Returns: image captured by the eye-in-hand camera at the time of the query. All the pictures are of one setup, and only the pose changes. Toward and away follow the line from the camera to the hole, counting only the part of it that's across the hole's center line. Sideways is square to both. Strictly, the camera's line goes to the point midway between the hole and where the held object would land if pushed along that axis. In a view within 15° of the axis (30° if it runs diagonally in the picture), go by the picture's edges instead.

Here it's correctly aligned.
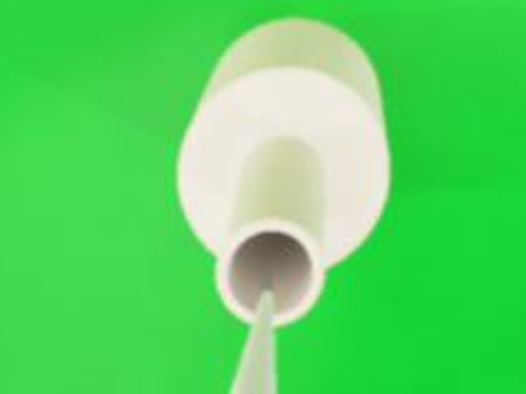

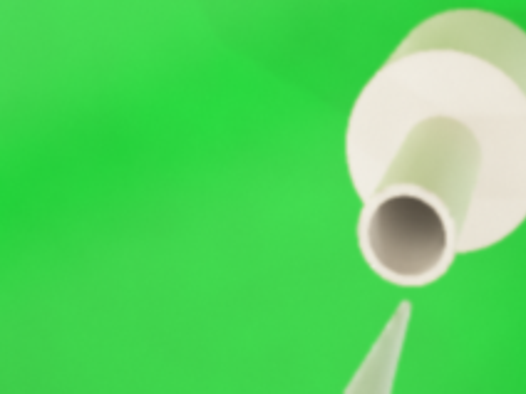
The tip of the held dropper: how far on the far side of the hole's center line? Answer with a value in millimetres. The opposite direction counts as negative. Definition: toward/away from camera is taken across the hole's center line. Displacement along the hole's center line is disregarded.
1
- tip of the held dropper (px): [405, 305]
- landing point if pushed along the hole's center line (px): [426, 251]

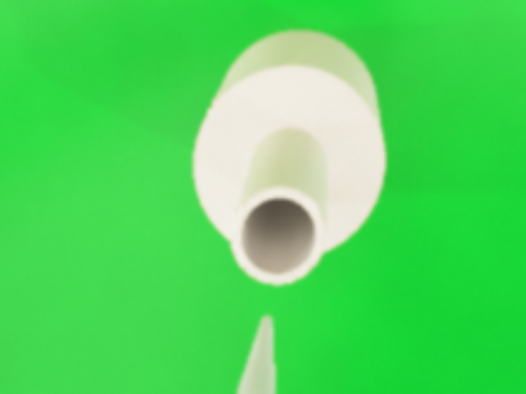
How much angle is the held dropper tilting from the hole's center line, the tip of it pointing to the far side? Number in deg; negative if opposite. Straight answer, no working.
0
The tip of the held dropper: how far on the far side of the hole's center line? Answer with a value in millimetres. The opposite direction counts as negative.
2
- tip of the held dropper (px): [267, 321]
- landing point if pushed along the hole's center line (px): [278, 245]

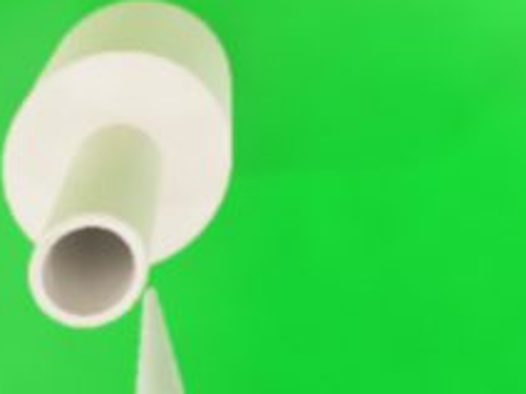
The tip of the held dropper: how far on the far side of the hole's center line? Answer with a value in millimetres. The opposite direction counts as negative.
1
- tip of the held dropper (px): [150, 293]
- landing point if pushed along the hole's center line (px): [151, 285]

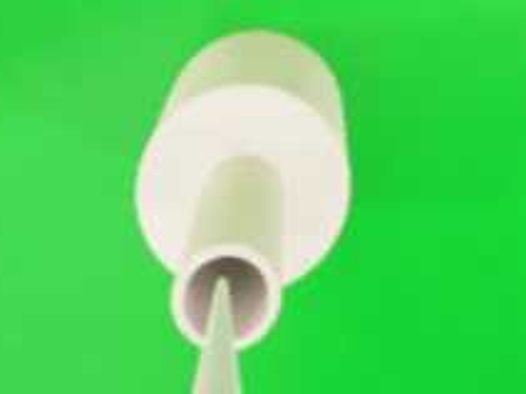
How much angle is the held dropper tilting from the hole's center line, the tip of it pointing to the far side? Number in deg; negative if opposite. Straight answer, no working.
-1
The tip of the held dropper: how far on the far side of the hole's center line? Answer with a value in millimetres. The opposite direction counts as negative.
-6
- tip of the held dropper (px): [222, 282]
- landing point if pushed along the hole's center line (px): [225, 260]

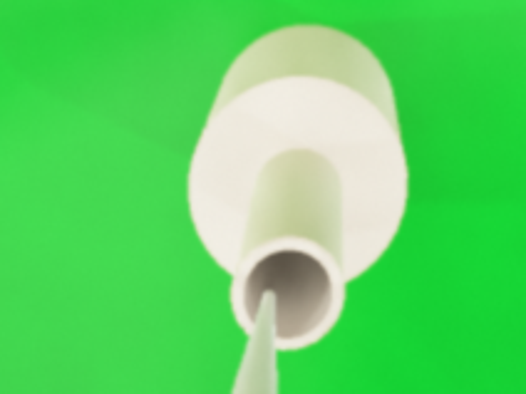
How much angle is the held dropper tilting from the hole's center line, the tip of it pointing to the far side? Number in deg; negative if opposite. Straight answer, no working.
0
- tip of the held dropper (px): [268, 295]
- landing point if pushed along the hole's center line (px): [269, 293]

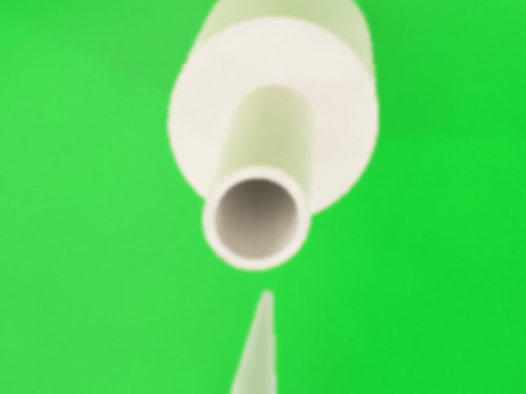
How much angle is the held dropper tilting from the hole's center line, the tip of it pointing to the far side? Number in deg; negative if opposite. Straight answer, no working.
3
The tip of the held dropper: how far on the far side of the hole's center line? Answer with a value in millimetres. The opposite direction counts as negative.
7
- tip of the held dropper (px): [267, 295]
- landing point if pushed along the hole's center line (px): [271, 262]

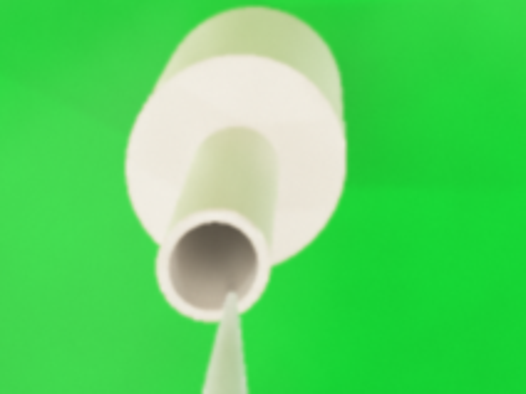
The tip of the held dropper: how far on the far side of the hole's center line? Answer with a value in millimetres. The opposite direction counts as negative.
3
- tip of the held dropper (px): [231, 297]
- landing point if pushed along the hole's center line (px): [232, 292]
